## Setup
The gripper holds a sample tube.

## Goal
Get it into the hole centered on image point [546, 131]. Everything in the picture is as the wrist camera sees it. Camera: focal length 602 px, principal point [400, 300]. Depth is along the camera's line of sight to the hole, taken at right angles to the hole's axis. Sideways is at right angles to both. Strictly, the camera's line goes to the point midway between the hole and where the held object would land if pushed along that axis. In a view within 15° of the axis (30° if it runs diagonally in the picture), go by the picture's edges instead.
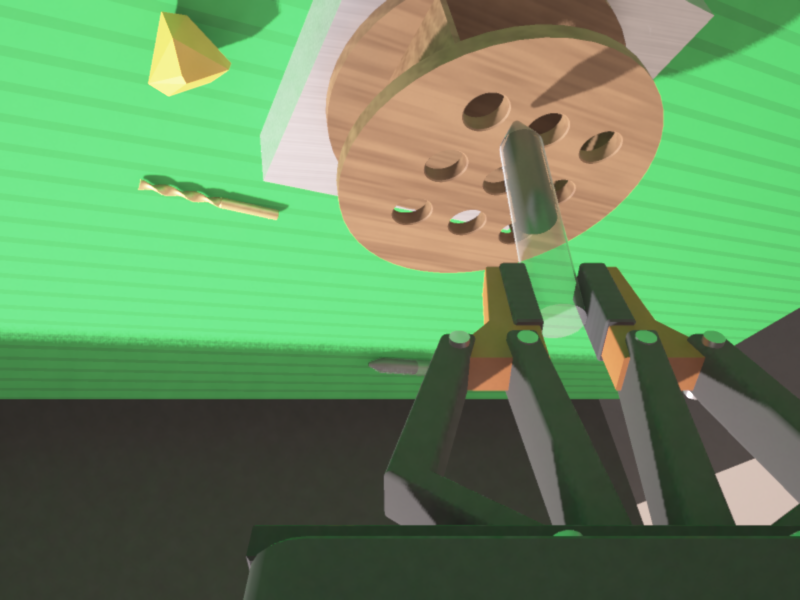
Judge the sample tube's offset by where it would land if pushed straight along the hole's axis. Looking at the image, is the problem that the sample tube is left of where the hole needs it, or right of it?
It's left of it.
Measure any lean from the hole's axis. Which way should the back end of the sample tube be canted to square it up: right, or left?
It should be canted right.
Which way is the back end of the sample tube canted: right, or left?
It's canted left.
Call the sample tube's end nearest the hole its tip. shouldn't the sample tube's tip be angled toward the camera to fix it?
yes
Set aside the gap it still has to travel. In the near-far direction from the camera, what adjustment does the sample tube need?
Move it farther from the camera.
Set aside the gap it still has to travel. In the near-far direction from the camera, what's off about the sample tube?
It's too near the camera.
